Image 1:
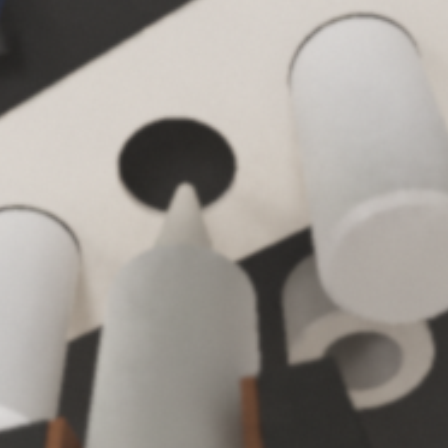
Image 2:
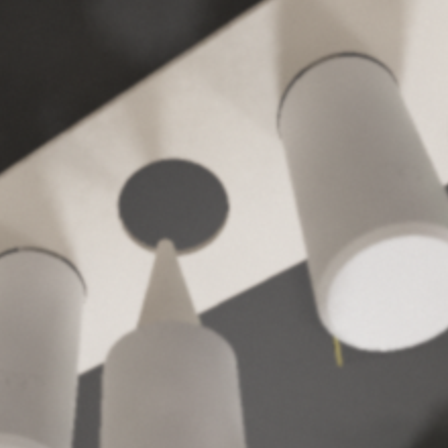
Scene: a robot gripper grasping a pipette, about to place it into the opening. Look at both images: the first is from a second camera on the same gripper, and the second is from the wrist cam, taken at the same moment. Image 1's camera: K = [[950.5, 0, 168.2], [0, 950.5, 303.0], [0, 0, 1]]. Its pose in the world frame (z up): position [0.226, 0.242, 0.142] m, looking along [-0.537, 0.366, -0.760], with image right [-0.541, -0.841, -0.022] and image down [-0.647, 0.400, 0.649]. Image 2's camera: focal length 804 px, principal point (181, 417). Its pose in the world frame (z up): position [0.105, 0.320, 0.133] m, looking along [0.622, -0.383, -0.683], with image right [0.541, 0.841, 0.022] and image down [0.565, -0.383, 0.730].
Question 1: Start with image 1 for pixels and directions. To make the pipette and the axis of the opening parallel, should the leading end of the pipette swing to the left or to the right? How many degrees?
Left, 1°
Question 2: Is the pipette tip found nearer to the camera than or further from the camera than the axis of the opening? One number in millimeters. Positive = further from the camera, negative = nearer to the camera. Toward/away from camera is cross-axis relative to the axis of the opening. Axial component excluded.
-1
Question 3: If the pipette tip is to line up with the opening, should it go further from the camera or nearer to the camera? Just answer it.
Further
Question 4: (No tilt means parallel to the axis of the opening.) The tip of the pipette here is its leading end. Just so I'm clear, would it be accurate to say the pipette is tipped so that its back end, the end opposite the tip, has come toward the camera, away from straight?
Yes
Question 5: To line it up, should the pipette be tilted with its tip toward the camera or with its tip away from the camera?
Tilt it 3° with its tip toward the camera.
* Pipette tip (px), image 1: (185, 191)
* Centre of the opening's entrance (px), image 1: (177, 170)
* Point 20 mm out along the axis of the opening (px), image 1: (174, 254)
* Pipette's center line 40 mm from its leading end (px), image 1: (177, 389)
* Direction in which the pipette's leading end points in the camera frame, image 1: [0.04, -0.61, 0.79]
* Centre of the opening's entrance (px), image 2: (173, 209)
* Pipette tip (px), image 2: (165, 245)
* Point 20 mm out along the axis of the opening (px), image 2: (175, 290)
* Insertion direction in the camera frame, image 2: [-0.02, -0.73, 0.68]
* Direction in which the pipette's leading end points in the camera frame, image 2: [-0.04, -0.76, 0.64]
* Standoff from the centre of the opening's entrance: 8 mm
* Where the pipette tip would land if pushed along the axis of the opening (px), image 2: (165, 217)
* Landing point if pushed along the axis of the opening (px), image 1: (186, 162)
